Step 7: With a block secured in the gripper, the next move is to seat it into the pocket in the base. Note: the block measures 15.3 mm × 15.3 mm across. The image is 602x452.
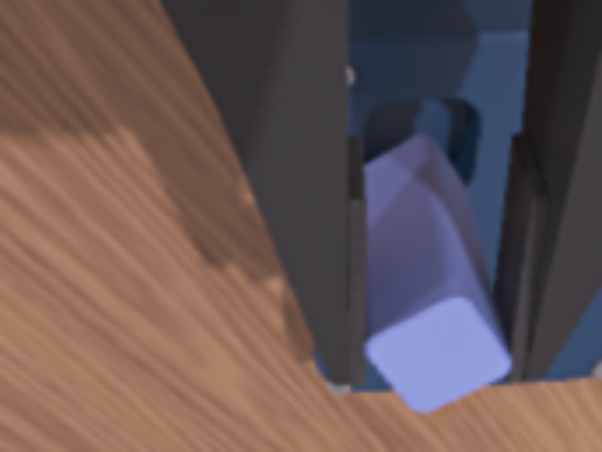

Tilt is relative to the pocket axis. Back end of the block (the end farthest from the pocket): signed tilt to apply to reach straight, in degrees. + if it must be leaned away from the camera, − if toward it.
7°
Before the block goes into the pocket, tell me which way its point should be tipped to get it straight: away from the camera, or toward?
Toward
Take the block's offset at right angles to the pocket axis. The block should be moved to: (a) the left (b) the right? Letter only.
b
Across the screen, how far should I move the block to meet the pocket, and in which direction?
3.1 mm to the right
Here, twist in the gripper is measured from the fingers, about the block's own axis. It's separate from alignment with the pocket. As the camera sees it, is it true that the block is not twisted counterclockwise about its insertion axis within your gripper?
No
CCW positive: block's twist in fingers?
+32°
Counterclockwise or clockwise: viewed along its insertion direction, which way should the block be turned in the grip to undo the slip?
It should be turned clockwise in the grip.
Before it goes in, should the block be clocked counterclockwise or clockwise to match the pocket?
clockwise
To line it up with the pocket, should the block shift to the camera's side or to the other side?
the other side
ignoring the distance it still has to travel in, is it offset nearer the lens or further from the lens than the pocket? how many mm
nearer the lens, 5.2 mm
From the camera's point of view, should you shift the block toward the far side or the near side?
The far side
